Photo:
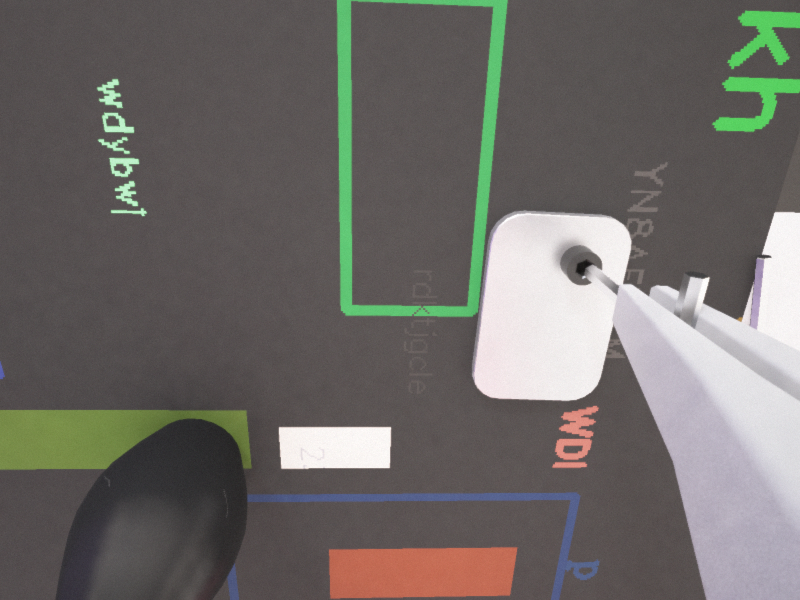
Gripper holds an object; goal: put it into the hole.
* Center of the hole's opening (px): (584, 268)
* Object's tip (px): (591, 271)
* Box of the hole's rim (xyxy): [576, 261, 592, 276]
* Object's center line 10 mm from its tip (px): (604, 283)
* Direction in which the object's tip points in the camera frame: [-0.08, -0.39, 0.92]
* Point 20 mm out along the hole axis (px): (609, 292)
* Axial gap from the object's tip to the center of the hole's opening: 3 mm
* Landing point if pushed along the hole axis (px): (587, 268)
